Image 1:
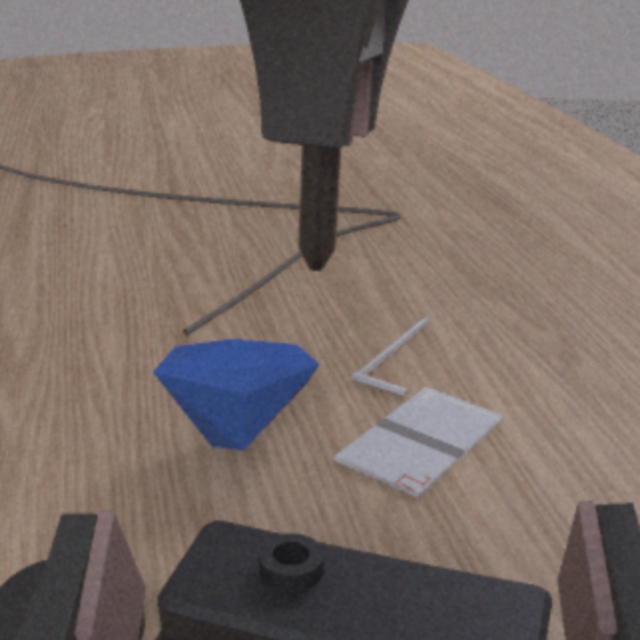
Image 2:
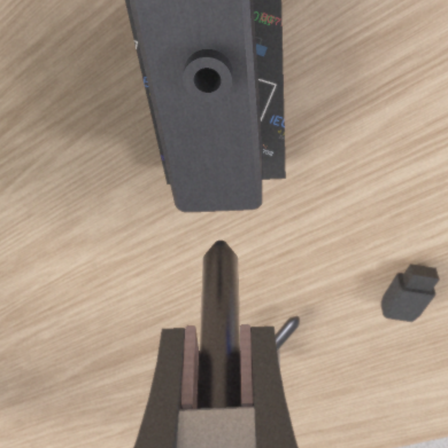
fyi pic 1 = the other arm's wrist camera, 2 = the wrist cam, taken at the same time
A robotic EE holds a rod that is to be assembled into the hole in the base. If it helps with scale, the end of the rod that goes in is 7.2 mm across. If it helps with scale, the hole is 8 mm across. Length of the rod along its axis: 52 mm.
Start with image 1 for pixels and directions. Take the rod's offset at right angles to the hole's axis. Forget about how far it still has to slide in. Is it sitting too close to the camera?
No
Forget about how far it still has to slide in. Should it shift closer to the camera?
Yes
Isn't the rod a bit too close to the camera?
No
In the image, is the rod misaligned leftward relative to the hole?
No
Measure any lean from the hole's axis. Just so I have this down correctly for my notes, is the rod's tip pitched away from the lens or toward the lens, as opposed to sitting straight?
Toward
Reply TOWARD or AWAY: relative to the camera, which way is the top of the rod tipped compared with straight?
AWAY
